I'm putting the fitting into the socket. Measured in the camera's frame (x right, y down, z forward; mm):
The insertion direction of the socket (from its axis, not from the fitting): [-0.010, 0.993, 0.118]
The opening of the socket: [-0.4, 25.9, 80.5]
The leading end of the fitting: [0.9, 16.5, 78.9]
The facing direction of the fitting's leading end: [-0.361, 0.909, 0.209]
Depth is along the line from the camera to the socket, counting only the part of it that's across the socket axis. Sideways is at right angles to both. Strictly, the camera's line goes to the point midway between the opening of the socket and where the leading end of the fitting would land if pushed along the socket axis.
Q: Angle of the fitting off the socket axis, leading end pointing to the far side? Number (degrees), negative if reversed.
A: 6
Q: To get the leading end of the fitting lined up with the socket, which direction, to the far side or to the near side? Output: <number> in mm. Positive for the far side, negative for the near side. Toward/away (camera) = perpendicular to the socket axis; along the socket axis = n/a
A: 0.5
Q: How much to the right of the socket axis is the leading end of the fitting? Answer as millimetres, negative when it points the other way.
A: 1.2
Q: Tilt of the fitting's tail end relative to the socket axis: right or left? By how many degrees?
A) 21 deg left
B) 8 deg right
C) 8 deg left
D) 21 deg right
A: D
